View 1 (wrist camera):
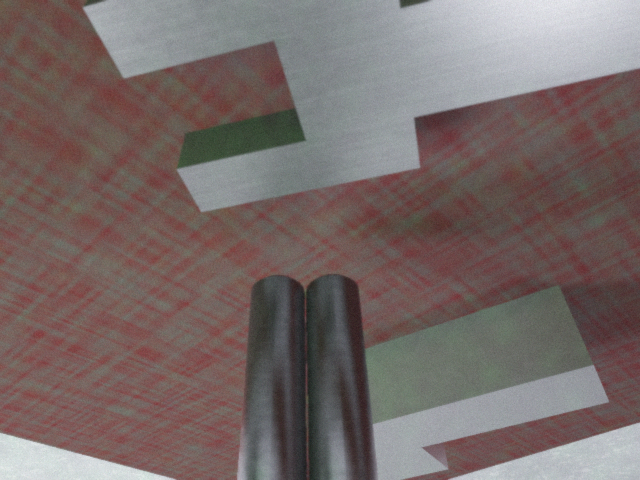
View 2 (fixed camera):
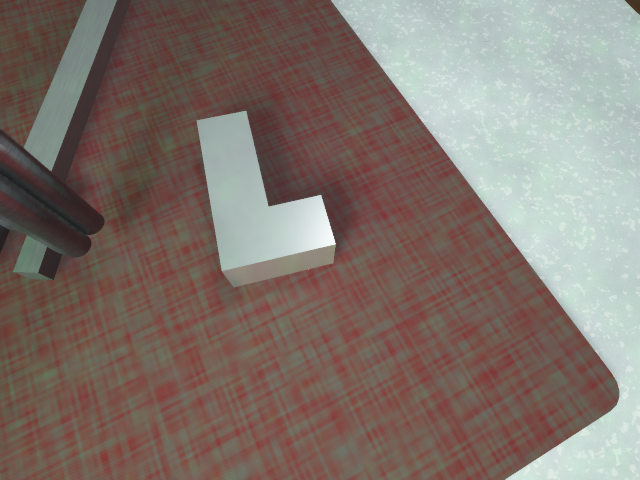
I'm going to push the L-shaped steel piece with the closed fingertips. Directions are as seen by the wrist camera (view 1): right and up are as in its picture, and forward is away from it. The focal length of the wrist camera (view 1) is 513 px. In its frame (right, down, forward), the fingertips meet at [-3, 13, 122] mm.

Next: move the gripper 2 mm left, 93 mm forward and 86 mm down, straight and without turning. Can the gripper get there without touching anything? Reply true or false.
false

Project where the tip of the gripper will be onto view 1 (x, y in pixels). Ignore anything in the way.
[306, 478]
